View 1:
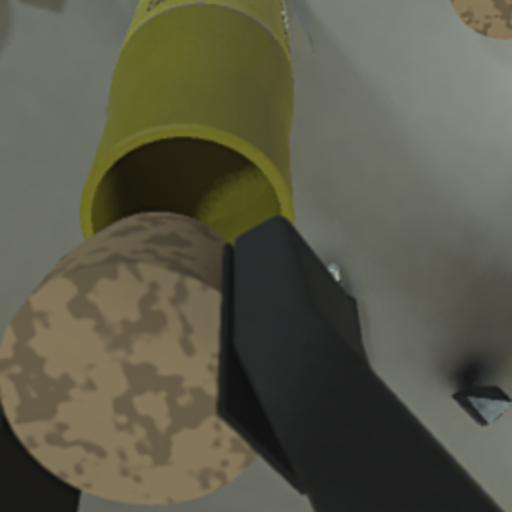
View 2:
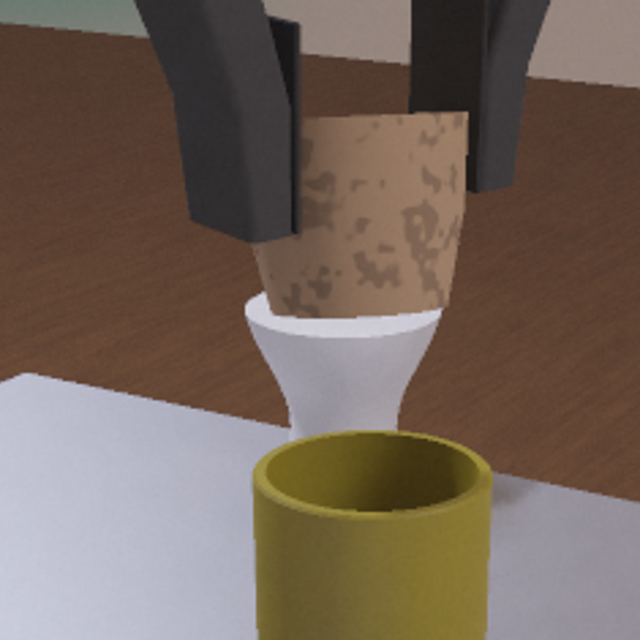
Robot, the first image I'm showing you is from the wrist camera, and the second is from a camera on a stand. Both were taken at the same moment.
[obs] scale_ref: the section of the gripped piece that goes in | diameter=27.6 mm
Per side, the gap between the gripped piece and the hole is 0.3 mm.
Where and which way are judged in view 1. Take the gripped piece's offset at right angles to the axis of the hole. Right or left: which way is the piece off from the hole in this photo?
It's off to the left.

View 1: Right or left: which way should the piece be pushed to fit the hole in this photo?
It should be pushed to the right.

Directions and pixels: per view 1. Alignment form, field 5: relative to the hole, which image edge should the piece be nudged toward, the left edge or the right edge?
Right edge

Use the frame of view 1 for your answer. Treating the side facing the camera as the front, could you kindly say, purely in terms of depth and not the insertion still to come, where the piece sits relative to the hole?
In front of it

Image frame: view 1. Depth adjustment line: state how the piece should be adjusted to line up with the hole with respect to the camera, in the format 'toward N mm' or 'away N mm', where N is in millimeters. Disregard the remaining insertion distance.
away 2.0 mm

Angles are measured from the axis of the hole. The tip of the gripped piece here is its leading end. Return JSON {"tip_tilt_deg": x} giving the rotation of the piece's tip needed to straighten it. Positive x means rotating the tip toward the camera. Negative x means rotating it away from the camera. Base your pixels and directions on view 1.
{"tip_tilt_deg": 11}

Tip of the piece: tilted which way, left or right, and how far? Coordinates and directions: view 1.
3° to the right

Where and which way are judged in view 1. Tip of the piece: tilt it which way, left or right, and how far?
3° to the left

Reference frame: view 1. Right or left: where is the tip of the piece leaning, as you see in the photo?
right
